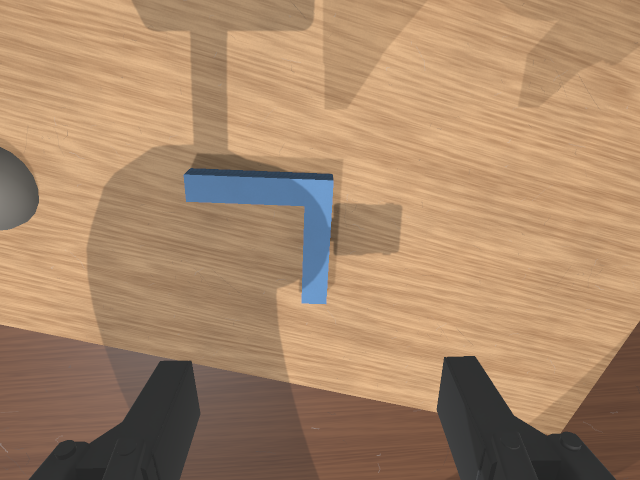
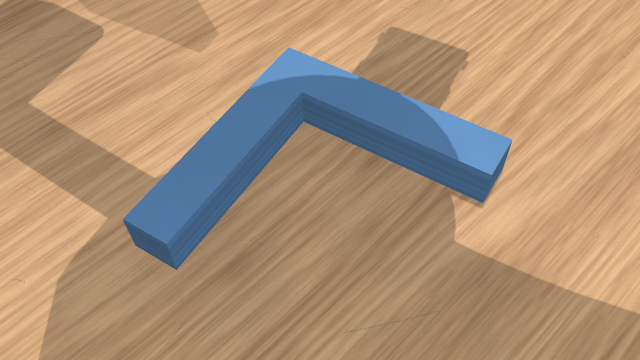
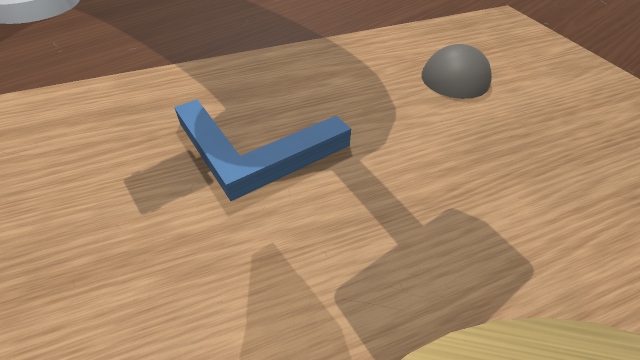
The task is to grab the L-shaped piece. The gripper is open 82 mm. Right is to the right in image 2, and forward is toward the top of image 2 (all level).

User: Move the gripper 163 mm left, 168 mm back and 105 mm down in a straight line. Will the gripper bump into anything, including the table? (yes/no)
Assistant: no
